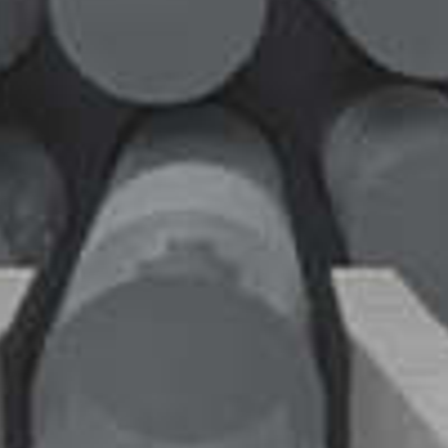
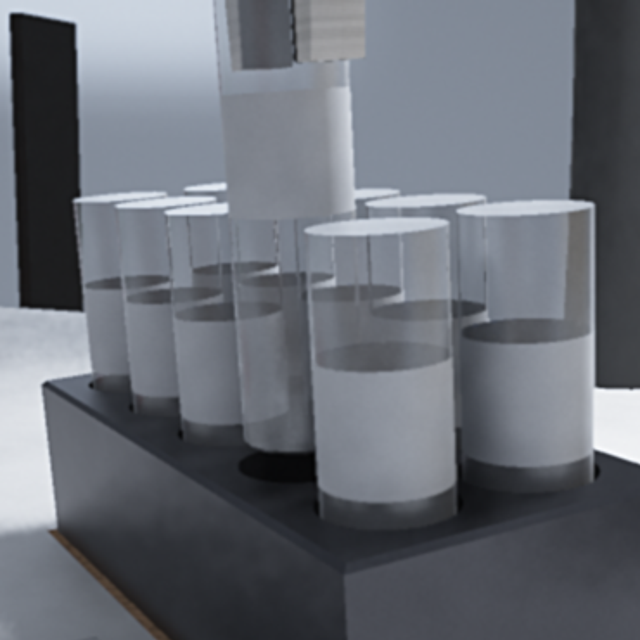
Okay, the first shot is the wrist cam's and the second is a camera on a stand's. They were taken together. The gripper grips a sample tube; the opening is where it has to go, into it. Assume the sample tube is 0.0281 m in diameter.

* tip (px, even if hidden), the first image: (198, 184)
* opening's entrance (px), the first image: (194, 179)
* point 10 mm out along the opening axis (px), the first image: (192, 191)
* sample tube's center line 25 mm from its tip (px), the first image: (195, 219)
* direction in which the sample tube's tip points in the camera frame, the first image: [0.00, -0.21, 0.98]
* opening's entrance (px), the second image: (303, 462)
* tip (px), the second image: (304, 438)
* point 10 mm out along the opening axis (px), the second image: (301, 421)
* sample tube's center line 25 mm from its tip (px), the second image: (298, 332)
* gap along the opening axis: 6 mm
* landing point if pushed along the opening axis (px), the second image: (306, 462)
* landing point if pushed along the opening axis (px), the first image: (199, 177)

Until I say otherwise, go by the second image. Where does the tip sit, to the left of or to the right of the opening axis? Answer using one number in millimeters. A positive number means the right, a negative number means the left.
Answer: 1

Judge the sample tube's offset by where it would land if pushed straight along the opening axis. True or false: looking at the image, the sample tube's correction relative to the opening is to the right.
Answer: False

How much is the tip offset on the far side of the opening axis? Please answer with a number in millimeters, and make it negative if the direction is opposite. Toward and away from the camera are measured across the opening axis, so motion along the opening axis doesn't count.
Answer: -1
